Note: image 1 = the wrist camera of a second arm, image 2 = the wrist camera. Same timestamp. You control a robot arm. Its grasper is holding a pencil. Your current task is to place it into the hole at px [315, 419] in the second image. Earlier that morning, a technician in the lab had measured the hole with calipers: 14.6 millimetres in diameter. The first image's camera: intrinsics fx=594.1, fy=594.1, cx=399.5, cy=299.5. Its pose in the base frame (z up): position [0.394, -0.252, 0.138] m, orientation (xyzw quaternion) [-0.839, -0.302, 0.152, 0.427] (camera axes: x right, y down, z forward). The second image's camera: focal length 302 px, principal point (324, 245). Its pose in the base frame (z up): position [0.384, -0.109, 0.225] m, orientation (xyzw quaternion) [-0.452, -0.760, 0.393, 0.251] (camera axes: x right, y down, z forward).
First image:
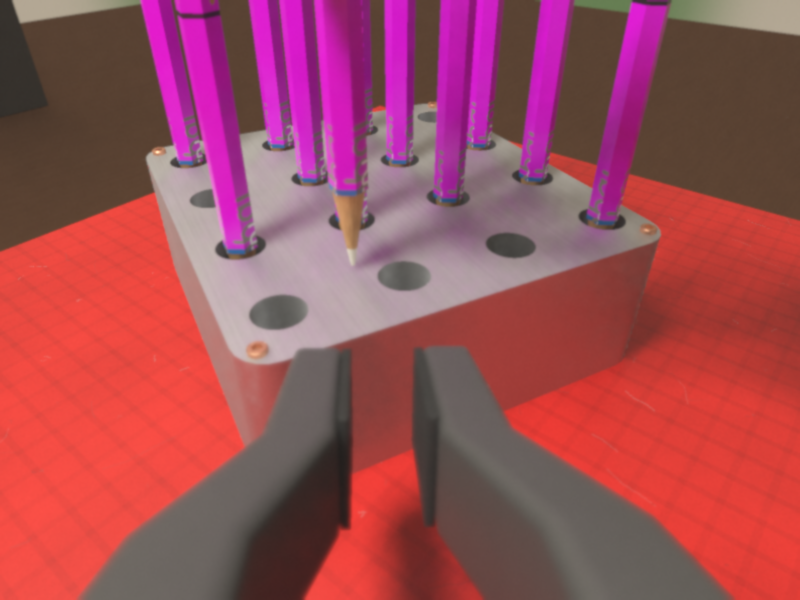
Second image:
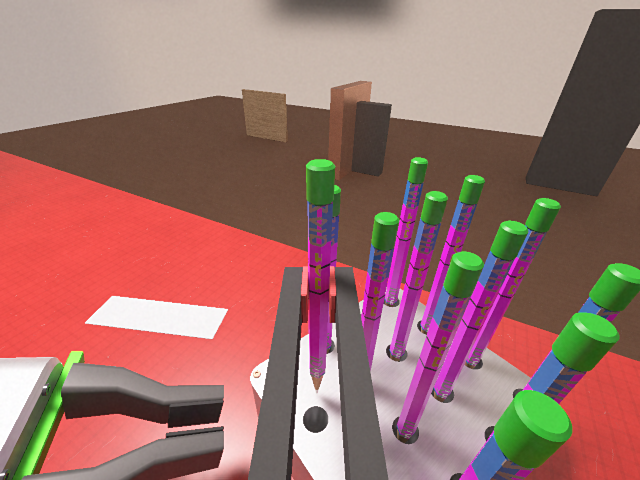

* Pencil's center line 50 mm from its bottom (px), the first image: (342, 76)
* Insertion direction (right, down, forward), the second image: [-0.03, 0.82, 0.56]
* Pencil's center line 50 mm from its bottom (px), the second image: (317, 338)
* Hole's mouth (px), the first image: (404, 275)
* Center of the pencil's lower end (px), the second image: (316, 392)
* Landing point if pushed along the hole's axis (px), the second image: (316, 394)
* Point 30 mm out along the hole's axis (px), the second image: (316, 389)
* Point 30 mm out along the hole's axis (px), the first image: (405, 171)
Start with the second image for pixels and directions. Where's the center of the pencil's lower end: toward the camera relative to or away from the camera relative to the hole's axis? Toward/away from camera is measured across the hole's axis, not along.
Away
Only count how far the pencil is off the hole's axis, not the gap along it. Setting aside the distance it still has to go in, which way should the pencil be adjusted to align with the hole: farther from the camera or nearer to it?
Nearer
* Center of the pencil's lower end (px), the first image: (353, 264)
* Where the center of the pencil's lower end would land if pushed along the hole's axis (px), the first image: (353, 268)
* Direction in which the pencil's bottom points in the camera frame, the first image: [0.00, 0.81, 0.59]
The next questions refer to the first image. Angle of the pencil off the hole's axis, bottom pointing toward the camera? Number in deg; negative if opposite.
0
